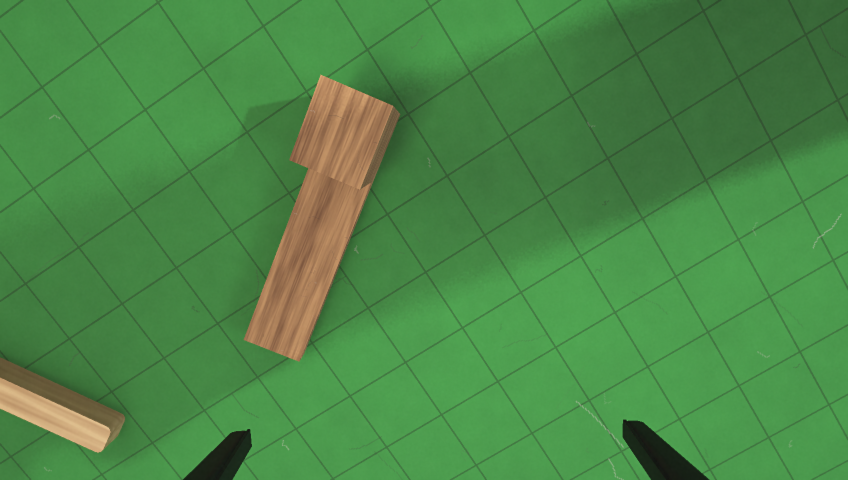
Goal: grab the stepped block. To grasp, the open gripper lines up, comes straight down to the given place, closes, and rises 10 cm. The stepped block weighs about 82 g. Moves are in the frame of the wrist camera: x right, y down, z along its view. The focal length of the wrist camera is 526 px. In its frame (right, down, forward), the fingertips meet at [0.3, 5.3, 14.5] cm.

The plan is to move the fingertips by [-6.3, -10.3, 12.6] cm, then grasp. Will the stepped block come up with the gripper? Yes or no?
Yes

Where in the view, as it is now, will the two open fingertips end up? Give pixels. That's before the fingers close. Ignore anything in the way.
[208, 146] and [406, 140]

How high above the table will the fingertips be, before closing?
2.7 cm

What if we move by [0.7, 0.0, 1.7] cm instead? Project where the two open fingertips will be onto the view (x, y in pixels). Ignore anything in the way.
[291, 417] and [624, 408]
